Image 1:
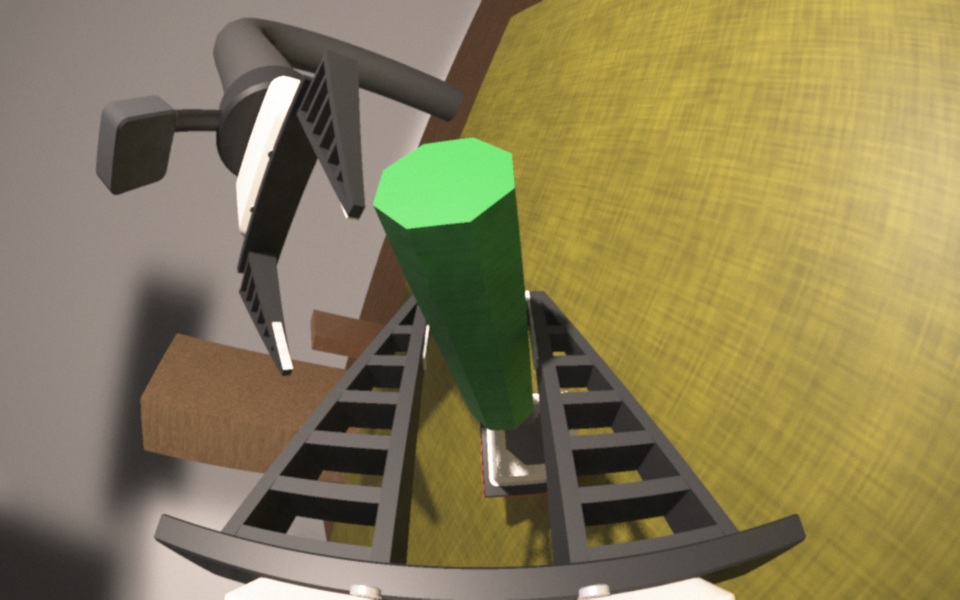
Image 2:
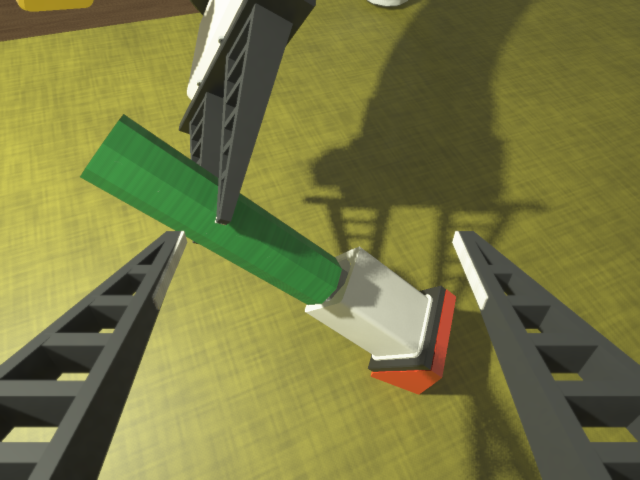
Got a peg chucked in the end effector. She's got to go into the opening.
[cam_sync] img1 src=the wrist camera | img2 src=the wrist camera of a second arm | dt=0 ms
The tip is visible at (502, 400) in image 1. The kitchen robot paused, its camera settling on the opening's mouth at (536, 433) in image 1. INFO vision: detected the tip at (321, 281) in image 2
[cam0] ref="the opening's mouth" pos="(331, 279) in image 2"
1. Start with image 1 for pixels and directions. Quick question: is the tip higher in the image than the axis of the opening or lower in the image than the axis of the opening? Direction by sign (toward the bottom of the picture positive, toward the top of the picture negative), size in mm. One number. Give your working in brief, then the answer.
Tip at (502, 400), opening at (536, 433)
Gap along the axis ≈ 13.5 mm
Pushed straight in, it lands at (500, 407)
Its miss has a component of 26.1 px toward the top of the picture
Scale that way ≈ 2.11 px/mm
Offset = 26.1 / 2.11 = 12.4 mm
Answer: -12.4
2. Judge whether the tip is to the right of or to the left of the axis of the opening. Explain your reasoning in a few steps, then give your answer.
Tip at (502, 400), opening at (536, 433)
Gap along the axis ≈ 13.5 mm
Pushed straight in, it lands at (500, 407)
Its miss has a component of 35.2 px to the left
Scale that way ≈ 2.17 px/mm
Offset = 35.2 / 2.17 = 16.2 mm
Answer: left
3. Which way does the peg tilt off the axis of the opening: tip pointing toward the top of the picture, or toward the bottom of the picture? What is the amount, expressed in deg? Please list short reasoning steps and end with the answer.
Tip at (502, 400)
50 mm back along its center line: (487, 345)
If it were straight, that would be at (510, 360)
The difference has a component of 16.1 px toward the top of the picture
At about 2.93 px/mm, that's 16.1 / 2.93 = 5.5 mm
Its tail end leans asin(5.5 / 50) = 6° that way, so its tip points toward the bottom of the picture
Answer: 6° down
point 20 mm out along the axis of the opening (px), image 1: (543, 425)
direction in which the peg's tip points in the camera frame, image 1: [0.14, 0.57, 0.81]
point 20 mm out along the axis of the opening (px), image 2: (305, 261)
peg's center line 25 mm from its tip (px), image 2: (286, 259)
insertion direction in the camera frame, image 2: [0.76, 0.55, 0.34]
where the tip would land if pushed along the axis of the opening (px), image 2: (341, 294)
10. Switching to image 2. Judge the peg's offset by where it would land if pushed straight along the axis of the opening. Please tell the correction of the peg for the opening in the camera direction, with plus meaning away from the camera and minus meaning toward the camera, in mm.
+20.0 mm
